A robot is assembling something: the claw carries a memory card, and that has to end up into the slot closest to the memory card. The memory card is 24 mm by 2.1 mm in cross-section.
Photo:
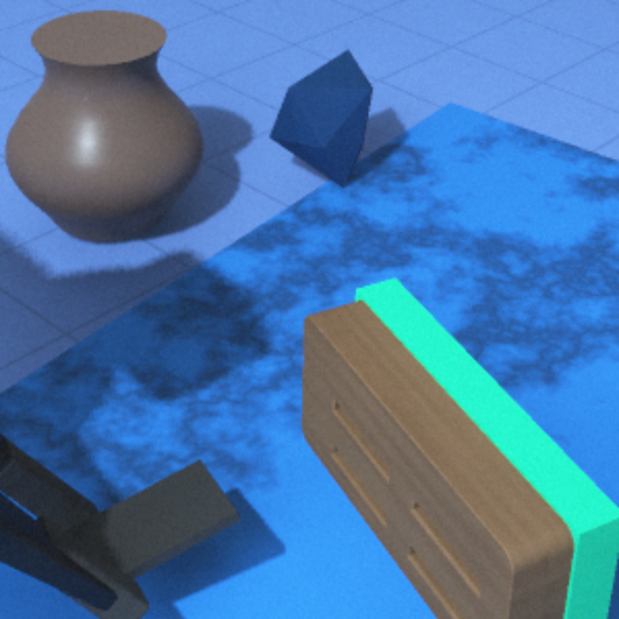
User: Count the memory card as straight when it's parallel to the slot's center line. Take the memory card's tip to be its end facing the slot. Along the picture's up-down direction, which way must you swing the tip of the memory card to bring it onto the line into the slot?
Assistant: Downward
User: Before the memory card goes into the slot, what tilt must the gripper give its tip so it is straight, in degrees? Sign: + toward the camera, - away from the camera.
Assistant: -10°
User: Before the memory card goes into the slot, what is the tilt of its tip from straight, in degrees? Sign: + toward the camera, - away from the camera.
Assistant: +10°
